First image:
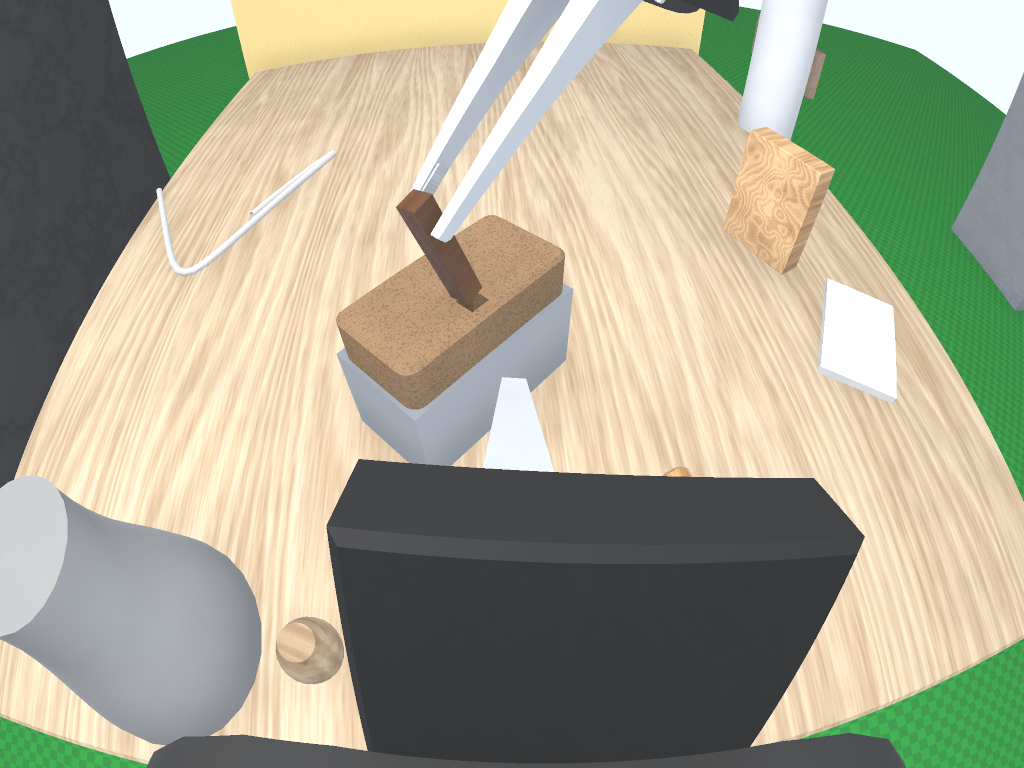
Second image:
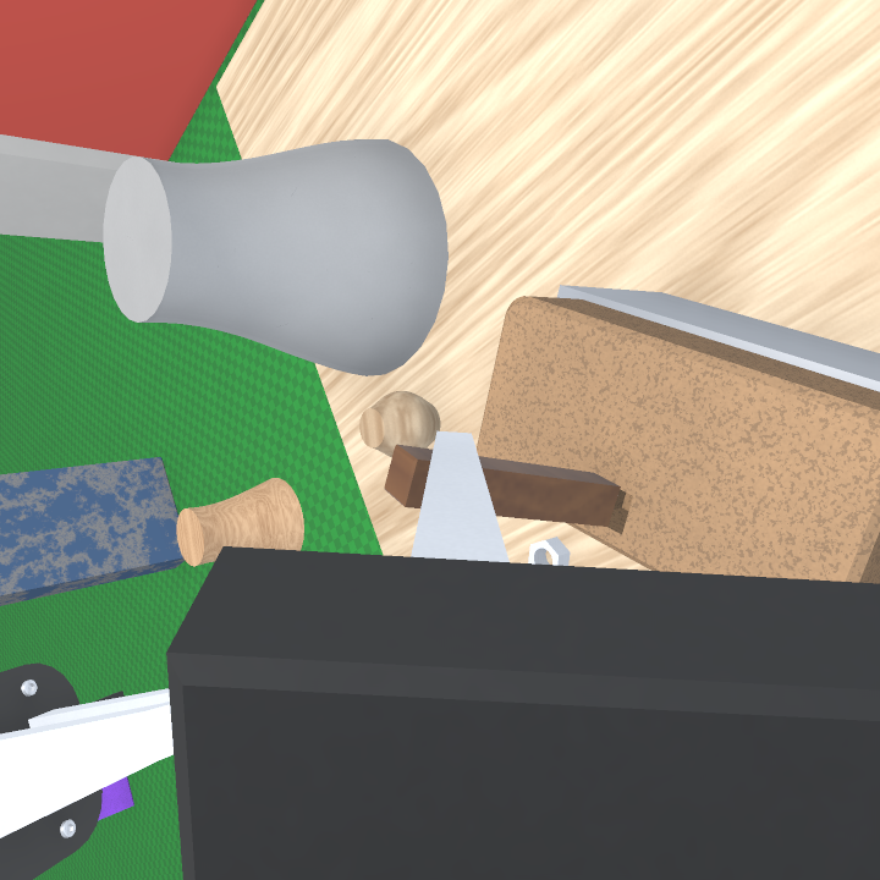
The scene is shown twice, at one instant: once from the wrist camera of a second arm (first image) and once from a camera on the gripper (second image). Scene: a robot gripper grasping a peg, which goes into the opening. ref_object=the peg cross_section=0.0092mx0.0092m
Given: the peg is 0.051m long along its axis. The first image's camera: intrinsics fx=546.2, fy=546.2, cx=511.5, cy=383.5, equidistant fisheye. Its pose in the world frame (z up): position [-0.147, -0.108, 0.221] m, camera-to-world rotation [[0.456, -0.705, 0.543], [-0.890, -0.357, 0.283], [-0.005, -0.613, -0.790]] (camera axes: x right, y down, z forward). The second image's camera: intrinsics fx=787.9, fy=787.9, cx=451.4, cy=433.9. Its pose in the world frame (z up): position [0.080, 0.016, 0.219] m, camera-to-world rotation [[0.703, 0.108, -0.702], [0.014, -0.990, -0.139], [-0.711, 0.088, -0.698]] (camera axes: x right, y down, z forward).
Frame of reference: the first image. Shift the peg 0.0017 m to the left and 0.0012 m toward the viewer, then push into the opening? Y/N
No. That move goes the wrong way. Swing the peg's back end 17° to the right and 6° away from the viewer, pivoting on its tip. Twist it 4° clockwise, as seen from its back end. Move the peg 0.0017 m to the right and 0.0012 m toward the viewer. Then slide it straight in.
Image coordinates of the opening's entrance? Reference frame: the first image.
(472, 300)
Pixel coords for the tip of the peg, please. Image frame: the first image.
(467, 293)
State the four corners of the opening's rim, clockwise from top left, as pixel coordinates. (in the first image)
(455, 301), (472, 289), (489, 299), (472, 312)
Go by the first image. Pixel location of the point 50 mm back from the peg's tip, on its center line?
(414, 200)
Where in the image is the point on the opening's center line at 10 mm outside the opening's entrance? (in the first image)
(470, 281)
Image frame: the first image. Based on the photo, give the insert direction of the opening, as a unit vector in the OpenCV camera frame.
[0.01, 0.61, 0.79]
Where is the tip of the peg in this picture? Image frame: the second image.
(602, 499)
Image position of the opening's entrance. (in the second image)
(610, 506)
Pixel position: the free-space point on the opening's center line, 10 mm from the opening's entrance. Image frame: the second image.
(583, 513)
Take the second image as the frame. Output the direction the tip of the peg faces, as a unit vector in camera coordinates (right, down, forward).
[0.84, 0.13, 0.52]
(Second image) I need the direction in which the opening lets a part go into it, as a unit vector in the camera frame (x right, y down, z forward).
[0.71, -0.09, 0.70]
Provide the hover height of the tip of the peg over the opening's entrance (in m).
0.0031 m
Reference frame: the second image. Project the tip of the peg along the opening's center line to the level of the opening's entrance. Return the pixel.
(610, 497)
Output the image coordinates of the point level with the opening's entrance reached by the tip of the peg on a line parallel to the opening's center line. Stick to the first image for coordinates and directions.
(467, 298)
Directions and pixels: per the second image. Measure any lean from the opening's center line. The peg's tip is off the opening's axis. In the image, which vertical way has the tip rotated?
Down
